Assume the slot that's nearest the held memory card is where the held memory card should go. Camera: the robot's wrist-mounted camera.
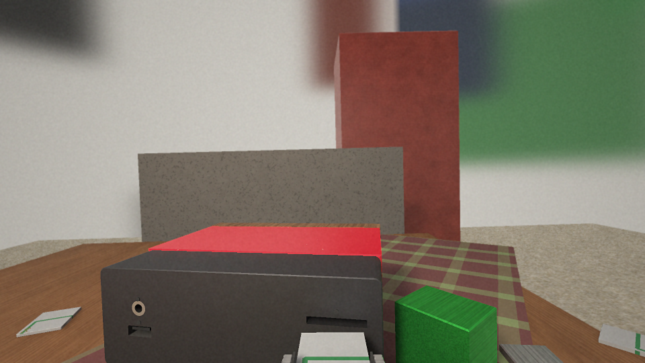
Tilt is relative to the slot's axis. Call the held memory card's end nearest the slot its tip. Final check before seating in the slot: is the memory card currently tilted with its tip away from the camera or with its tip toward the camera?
It is tilted with its tip 3° away from the camera.
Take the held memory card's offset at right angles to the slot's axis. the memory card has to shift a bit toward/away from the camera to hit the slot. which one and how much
toward, 2 mm
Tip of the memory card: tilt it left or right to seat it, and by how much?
Right by 8°
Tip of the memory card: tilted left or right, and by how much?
Left by 8°
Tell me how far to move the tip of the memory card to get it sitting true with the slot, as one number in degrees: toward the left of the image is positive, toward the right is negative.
-8°
